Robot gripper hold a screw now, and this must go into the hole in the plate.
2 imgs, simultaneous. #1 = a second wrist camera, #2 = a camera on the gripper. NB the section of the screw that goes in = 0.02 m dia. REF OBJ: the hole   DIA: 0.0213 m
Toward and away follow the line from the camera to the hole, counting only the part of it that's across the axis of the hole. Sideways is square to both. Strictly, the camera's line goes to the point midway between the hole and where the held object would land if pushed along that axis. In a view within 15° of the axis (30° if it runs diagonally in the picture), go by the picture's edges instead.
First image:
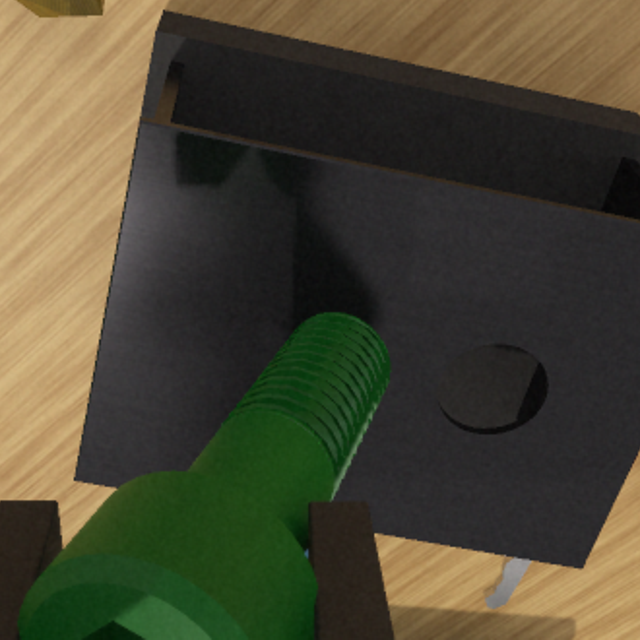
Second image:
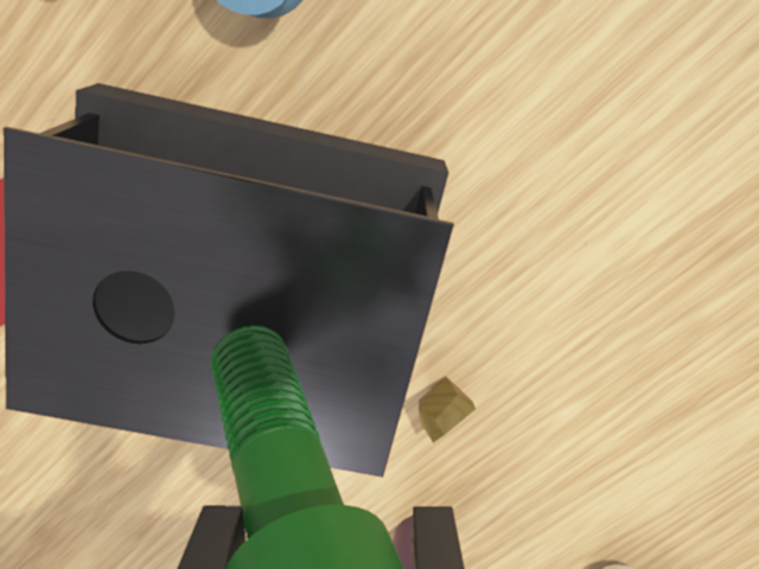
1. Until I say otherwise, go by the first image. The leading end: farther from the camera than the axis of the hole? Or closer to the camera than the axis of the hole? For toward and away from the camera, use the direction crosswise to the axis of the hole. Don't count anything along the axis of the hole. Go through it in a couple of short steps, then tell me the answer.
The first image: leading end at (339, 359), hole at (492, 390)
The second image: leading end at (248, 355), hole at (133, 308)
Let g be the gap along the axis, d the offset away from the first image's camera, and s the offset to the right in the first image
s ≈ -26.4 mm
In the first image it looks -12.9 mm out along the axis: 0.62 g + 0.78 d + 0.08 s = -12.9
In the second image it looks -6.7 mm out along the axis: 0.54 g - 0.48 d + 0.69 s = -6.7
Solving: g = 5.3 mm, d = -18.0 mm
Final answer: closer
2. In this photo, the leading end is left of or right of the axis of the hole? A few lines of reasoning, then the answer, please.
Leading end at (339, 359), hole at (492, 390)
Gap along the axis ≈ 5.5 mm
Pushed straight in, it lands at (337, 342)
Its miss has a component of 139.9 px left
Scale that way ≈ 5.29 px/mm
Offset = 139.9 / 5.29 = 26.4 mm
Final answer: left
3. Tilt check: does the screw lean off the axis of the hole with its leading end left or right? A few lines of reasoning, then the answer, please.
Leading end at (339, 359)
50 mm back along its center line: (242, 516)
If it were straight, that would be at (364, 574)
The difference has a component of 104.2 px left
At about 7.27 px/mm, that's 104.2 / 7.27 = 14.3 mm
Its tail end leans asin(14.3 / 50) = 17° that way, so its leading end points right
Final answer: right
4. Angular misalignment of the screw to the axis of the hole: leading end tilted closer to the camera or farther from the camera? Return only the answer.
farther
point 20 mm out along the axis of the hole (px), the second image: (104, 345)
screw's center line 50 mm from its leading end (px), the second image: (291, 503)
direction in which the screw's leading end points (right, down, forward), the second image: [-0.33, -0.51, 0.80]
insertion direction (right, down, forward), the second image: [0.01, -0.40, 0.92]
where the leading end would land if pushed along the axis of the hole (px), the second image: (252, 345)
